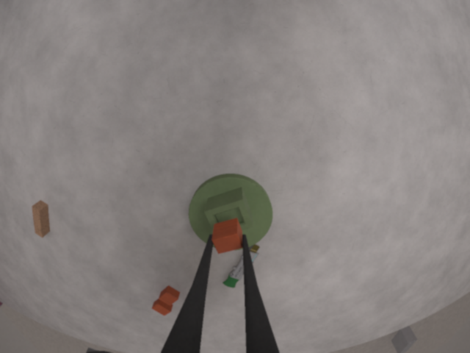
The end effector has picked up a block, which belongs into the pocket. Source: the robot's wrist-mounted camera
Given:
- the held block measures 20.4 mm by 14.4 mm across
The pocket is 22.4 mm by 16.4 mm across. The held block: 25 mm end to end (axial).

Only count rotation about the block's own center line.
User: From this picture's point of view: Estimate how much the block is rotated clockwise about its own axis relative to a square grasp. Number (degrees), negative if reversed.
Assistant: -18
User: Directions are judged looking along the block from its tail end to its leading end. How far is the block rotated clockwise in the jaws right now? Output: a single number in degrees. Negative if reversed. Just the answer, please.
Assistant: -18
